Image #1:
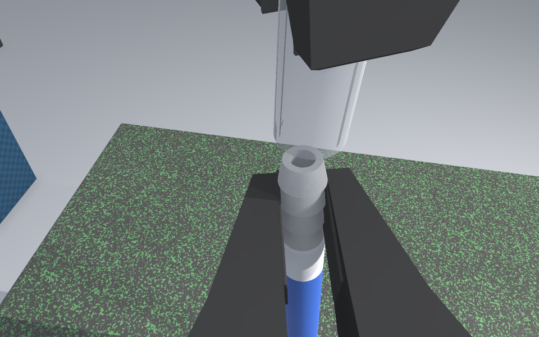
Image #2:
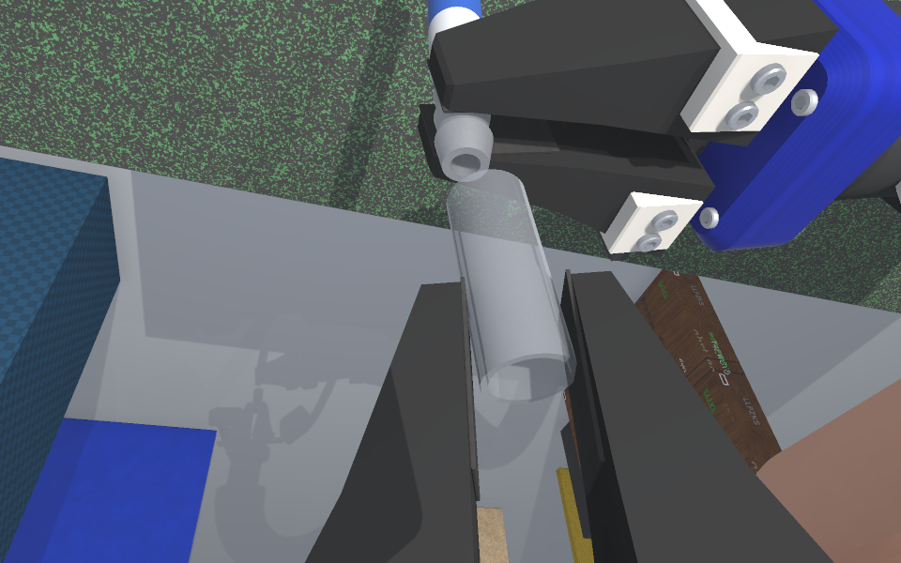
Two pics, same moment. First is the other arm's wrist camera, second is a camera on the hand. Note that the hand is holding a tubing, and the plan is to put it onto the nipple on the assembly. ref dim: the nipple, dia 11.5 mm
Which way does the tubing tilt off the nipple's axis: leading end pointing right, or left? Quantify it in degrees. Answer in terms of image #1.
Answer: left, 5.1°
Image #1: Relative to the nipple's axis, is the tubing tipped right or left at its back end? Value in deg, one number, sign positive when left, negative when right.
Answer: -5.1
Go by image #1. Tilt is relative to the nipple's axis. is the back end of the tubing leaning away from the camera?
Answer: no
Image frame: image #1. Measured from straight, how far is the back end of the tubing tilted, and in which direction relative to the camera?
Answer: 4.3°, toward the camera
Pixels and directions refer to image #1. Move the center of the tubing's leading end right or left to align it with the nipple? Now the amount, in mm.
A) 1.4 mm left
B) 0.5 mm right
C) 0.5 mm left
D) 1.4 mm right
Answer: A
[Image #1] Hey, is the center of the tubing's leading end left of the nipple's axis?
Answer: no
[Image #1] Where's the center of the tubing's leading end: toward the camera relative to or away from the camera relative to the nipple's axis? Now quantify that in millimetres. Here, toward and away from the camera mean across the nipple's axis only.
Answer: toward, 2.8 mm
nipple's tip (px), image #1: [302, 158]
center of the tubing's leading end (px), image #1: [309, 134]
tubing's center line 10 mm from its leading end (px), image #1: [315, 91]
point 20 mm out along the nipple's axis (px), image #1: [302, 75]
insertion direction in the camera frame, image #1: [0.06, 0.72, 0.69]
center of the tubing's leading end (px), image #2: [485, 198]
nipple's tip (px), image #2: [465, 165]
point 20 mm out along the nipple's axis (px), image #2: [471, 250]
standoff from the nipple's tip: 9.0 mm
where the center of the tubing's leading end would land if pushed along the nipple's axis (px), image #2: [482, 162]
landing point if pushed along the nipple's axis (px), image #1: [309, 167]
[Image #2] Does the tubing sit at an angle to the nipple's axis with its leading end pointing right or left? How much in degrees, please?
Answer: left, 5.9°
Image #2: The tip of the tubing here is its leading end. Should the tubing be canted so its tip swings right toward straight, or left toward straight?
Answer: Right
